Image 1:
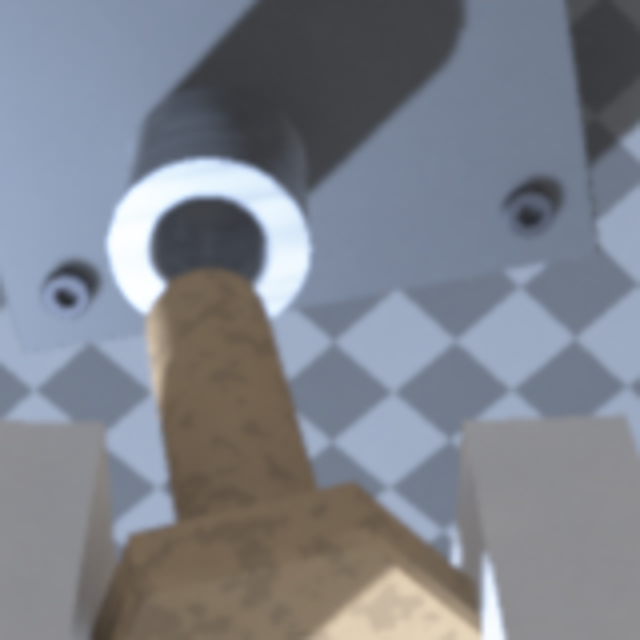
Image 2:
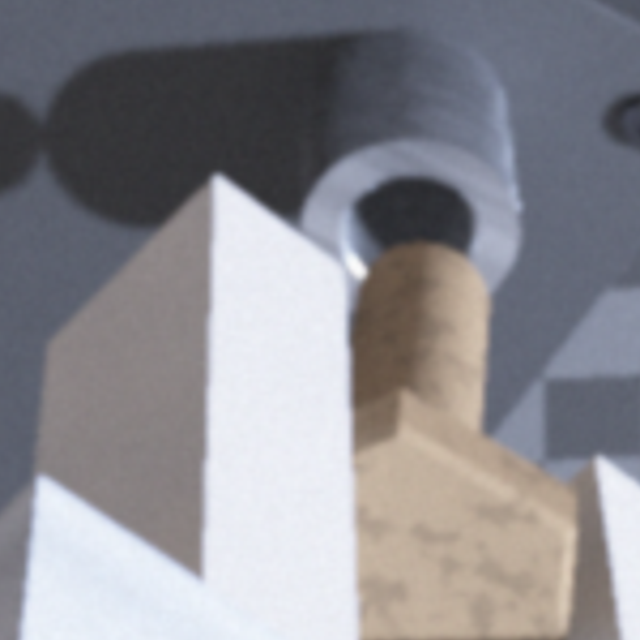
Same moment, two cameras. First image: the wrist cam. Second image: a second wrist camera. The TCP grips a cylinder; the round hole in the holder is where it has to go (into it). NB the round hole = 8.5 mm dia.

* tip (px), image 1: (206, 322)
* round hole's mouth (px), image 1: (209, 250)
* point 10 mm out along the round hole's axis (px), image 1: (203, 321)
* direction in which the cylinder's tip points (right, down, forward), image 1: [-0.18, -0.37, 0.91]
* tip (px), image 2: (421, 303)
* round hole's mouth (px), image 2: (410, 233)
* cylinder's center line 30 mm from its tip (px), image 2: (393, 562)
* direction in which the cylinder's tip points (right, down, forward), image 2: [0.07, -0.48, 0.88]
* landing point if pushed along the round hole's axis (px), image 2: (416, 224)
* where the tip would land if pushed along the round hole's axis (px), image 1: (211, 260)
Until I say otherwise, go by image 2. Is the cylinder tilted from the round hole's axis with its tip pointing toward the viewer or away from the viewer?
away
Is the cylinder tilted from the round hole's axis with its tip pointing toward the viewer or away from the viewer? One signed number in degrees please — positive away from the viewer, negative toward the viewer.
8
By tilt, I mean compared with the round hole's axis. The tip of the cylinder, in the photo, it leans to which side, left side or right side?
right
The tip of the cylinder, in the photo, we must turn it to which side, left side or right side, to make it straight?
left
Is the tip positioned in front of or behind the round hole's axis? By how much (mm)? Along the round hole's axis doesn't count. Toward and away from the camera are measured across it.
in front, 0.7 mm
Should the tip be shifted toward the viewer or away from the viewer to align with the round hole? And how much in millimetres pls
away, 0.7 mm
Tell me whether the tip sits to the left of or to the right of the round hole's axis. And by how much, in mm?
right, 0.5 mm
